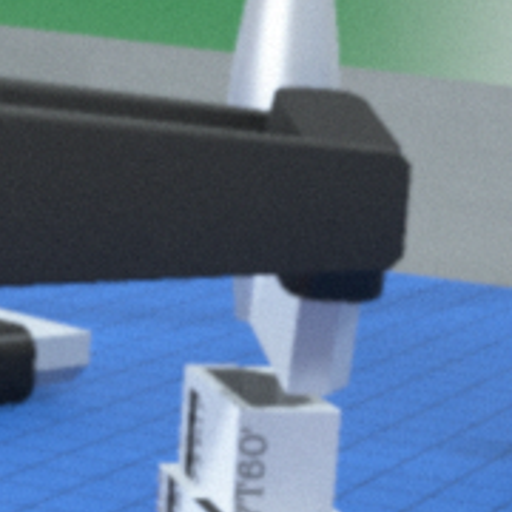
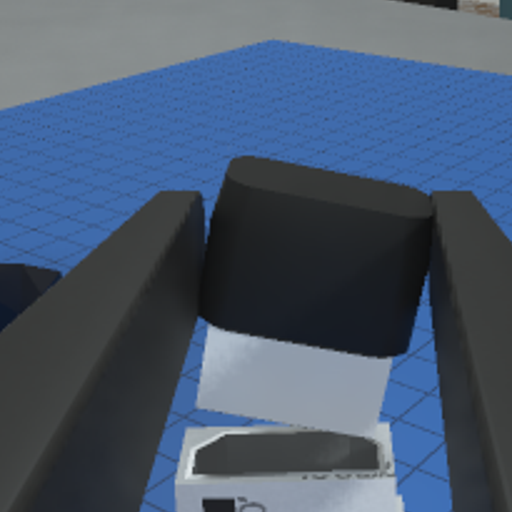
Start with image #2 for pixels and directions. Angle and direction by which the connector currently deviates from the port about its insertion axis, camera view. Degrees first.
3° clockwise

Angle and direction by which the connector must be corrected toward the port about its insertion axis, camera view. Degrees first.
3° counterclockwise

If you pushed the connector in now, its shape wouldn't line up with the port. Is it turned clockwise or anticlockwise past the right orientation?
It's turned clockwise past it.

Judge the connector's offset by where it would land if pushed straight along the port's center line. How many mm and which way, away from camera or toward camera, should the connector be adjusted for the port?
4.7 mm toward the camera.

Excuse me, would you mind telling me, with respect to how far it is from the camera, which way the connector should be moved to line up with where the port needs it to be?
Nearer the camera

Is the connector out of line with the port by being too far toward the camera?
No

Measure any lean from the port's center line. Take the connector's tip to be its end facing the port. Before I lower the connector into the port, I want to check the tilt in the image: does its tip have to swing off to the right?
Yes
